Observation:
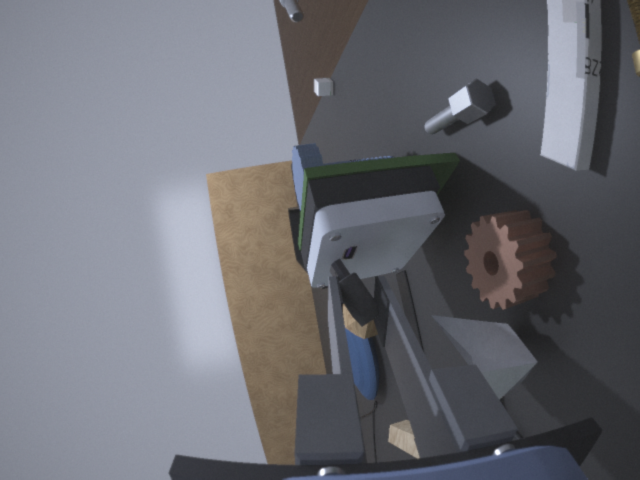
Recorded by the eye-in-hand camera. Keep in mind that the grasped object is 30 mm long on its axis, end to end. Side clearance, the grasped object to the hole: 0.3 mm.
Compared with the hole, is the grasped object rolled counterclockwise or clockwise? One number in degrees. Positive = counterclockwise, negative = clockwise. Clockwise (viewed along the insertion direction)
4
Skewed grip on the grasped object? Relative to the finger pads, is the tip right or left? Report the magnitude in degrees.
32° left
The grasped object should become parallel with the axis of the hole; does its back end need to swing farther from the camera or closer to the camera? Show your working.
If it were straight, the grasped object would be seen about 71° from end-on
It's seen about 78° from end-on
Its back end leans 78 - 71 = 7° farther from the camera, so its tip points closer to the camera
So: closer
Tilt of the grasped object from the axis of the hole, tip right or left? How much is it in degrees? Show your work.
Tip at [334, 265]
30 mm back along its center line: [370, 319]
If it were straight, that would be at [350, 328]
The difference has a component of 21.5 px right
At about 2.27 px/mm, that's 21.5 / 2.27 = 9.5 mm
Its back end leans asin(9.5 / 30) = 18° that way, so its tip points left
So: 18° left
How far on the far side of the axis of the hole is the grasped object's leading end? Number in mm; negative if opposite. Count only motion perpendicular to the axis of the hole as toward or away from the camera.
-1.9
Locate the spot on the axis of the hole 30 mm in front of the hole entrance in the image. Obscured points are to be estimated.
[366, 314]
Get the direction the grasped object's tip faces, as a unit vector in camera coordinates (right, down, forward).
[-0.53, -0.79, 0.30]
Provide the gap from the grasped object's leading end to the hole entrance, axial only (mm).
4.5
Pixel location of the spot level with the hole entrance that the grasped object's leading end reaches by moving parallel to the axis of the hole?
[331, 256]
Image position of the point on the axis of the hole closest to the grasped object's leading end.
[351, 261]
